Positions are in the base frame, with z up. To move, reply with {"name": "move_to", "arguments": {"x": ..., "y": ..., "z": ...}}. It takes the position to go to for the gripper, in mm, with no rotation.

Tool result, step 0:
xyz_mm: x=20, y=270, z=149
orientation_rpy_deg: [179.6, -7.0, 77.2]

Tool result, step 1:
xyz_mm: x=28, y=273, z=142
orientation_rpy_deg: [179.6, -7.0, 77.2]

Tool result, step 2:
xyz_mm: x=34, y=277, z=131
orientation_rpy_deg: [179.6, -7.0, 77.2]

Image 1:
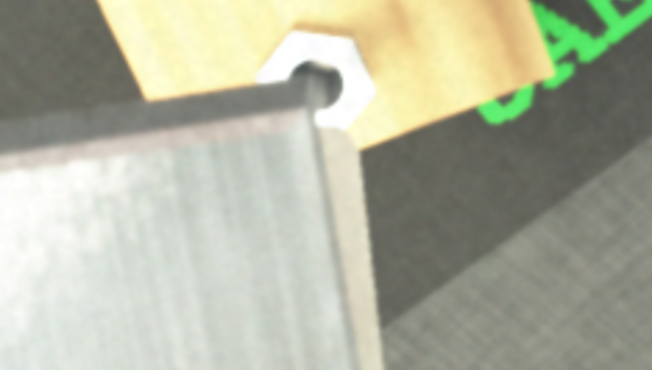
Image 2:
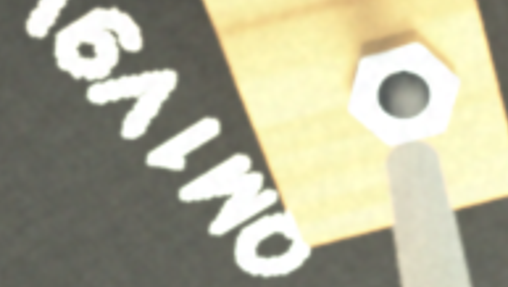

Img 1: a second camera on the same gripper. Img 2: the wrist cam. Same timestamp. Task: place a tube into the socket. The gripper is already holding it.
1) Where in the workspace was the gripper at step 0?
x=20, y=270, z=149
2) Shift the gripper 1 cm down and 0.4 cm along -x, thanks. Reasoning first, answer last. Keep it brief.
Now at x=34, y=277, z=131
Move by x=-4, y=0, z=-10
x: 34 - 4 = 30
y: 277 + 0 = 277
z: 131 - 10 = 121
So: {"name": "move_to", "arguments": {"x": 30, "y": 277, "z": 121}}
